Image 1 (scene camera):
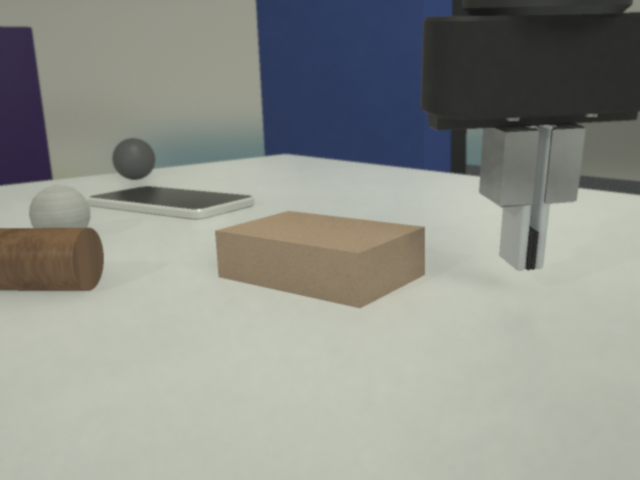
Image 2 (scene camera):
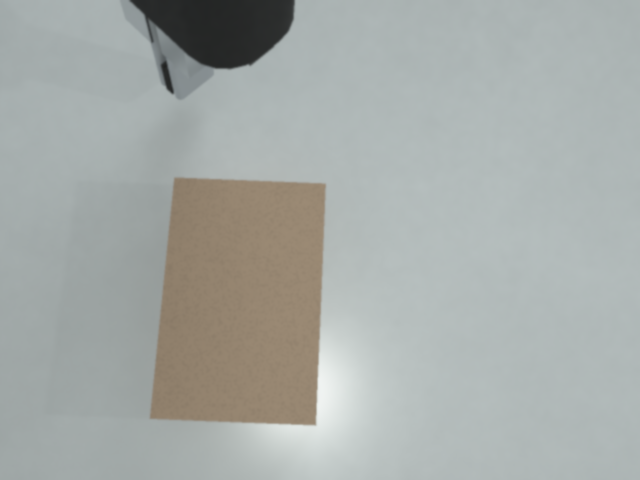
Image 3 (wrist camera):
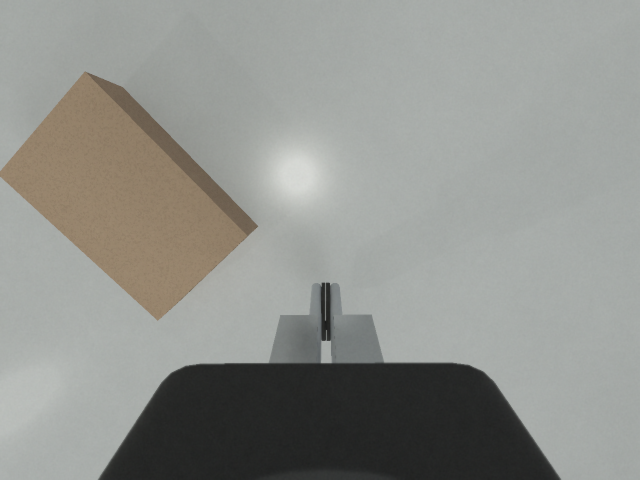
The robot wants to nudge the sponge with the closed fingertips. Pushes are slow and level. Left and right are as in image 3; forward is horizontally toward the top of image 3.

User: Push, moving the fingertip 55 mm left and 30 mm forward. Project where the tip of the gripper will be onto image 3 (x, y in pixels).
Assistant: (209, 240)

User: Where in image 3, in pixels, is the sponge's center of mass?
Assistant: (140, 202)

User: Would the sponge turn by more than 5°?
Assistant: No.
